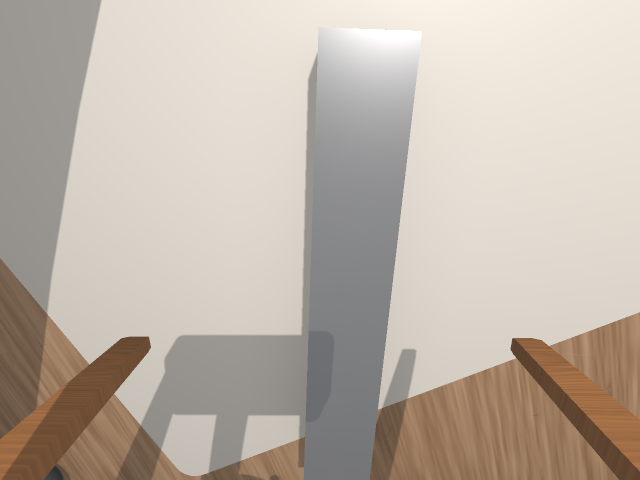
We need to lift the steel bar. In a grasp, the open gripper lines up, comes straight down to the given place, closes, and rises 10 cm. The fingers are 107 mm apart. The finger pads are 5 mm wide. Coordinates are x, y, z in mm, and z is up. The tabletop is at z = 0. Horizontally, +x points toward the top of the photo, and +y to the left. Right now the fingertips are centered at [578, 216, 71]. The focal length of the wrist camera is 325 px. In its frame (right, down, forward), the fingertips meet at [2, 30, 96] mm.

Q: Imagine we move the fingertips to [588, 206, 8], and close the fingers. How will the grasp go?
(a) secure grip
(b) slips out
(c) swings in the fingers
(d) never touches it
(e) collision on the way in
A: c

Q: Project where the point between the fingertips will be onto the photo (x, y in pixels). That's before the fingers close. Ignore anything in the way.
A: [349, 244]

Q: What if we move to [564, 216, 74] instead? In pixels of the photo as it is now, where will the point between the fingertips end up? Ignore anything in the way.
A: [327, 385]

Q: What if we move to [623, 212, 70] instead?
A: [343, 188]

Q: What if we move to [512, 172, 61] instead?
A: [441, 473]

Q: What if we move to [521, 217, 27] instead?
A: [324, 388]

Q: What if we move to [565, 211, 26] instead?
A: [339, 304]

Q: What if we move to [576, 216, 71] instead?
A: [328, 347]

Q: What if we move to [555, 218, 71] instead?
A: [320, 403]

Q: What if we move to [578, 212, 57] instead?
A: [339, 318]
